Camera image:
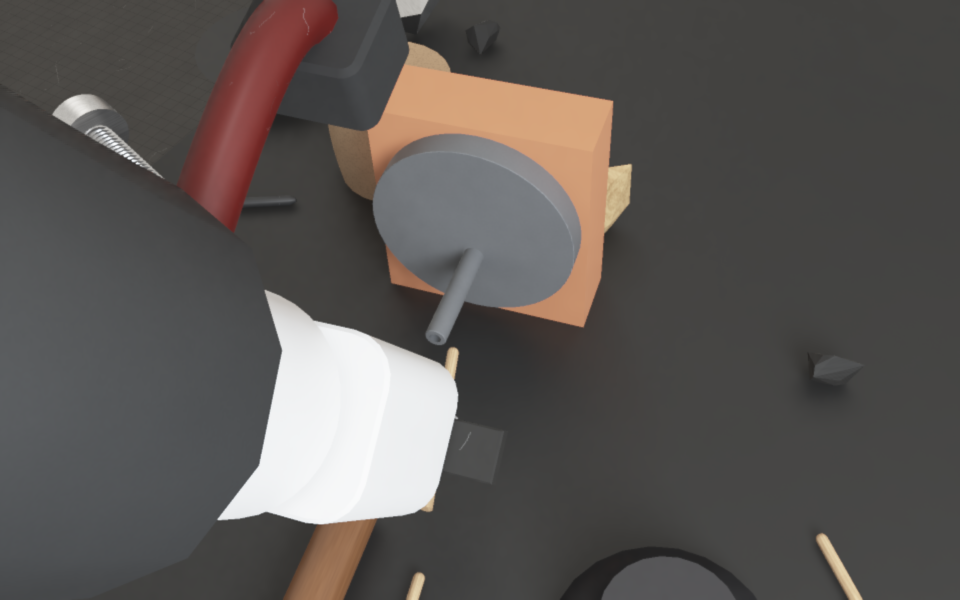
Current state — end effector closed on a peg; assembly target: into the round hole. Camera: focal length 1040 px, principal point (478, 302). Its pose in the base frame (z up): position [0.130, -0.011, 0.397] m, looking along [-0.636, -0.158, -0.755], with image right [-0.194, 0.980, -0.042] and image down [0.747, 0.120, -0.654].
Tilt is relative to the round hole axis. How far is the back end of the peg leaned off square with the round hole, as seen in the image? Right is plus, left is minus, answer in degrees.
13°

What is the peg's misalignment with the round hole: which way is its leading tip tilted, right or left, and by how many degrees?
Left, 13 degrees

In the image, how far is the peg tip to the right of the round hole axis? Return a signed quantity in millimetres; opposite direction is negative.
8.6

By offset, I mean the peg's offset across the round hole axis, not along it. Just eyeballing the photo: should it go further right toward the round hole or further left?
It should go further left.

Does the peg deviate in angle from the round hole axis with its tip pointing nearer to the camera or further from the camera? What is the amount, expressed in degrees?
nearer, 4°

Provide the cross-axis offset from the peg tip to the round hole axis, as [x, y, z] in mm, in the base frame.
[-1.2, -8.8, 0.6]

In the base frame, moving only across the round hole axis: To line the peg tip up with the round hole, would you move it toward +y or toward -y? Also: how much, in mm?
-y, 8.8 mm

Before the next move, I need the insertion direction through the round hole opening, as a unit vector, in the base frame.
[-0.99, 0.13, 0.00]
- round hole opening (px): (435, 338)
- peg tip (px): (453, 348)
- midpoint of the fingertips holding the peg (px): (441, 433)
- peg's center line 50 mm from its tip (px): (434, 459)
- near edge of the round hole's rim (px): (436, 335)
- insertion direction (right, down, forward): [0.32, -0.72, 0.61]
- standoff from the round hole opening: 2.2 mm
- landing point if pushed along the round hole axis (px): (455, 344)
